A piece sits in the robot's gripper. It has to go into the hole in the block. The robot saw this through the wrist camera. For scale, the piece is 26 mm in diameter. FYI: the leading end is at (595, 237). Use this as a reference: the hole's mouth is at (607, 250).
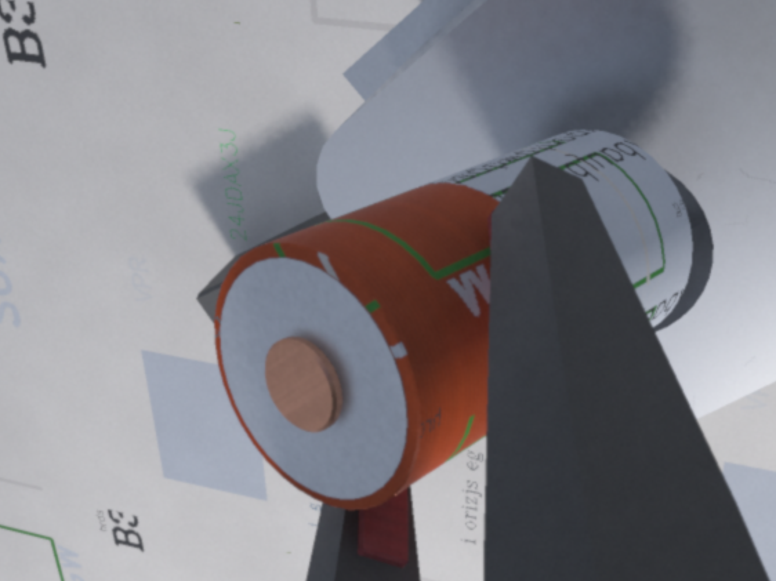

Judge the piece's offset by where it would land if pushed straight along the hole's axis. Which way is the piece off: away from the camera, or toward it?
toward

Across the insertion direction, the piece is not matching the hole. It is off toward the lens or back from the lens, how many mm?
Toward the lens, 6.6 mm.

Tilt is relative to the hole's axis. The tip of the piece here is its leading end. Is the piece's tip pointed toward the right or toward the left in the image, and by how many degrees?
Toward the right, 21.6°

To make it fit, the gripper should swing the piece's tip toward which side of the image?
Left

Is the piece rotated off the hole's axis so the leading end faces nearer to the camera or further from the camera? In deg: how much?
Further, 0.4°

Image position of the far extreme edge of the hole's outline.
(572, 330)

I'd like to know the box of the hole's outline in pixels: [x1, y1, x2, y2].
[507, 152, 713, 338]

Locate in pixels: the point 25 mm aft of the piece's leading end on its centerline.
(471, 299)

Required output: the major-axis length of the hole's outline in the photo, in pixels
208 px

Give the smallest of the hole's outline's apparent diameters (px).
184 px

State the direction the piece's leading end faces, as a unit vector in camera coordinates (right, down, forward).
[0.64, -0.37, 0.68]

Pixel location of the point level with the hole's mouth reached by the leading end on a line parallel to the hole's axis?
(610, 202)

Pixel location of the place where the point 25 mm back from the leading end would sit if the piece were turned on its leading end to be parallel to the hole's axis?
(548, 342)
